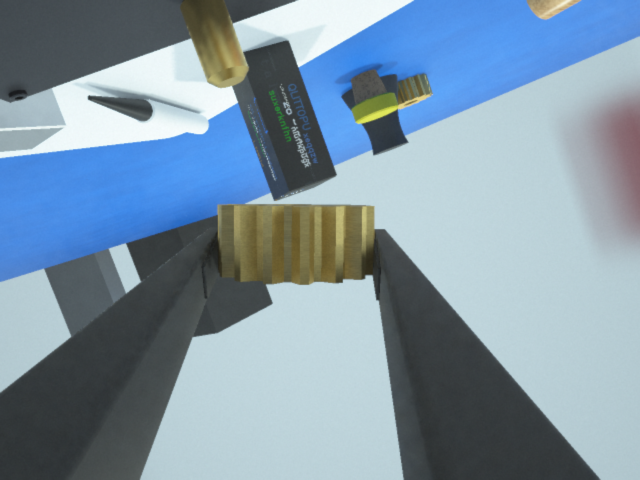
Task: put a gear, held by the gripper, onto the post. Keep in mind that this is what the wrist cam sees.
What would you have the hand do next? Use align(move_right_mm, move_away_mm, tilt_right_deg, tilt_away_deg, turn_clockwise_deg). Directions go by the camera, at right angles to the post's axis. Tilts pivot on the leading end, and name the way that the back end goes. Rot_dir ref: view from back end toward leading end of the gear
align(-5.3, 1.9, 20, -2, 0)
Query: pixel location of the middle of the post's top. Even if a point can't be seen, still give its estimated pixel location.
(230, 82)
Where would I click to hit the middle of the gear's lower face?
(296, 205)
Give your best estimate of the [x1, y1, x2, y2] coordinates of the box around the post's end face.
[217, 76, 244, 88]
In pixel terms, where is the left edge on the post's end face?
(217, 87)
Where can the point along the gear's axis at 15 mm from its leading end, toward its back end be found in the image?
(296, 260)
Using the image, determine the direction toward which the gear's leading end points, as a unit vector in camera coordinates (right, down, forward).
[0.01, -1.00, -0.08]
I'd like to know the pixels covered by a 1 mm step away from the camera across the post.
1.0
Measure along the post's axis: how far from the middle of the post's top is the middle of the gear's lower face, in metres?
0.0366 m
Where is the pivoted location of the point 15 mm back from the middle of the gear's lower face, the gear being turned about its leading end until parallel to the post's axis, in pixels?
(315, 257)
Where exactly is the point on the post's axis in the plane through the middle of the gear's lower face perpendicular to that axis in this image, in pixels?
(278, 211)
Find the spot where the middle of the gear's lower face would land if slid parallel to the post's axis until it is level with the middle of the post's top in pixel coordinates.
(248, 74)
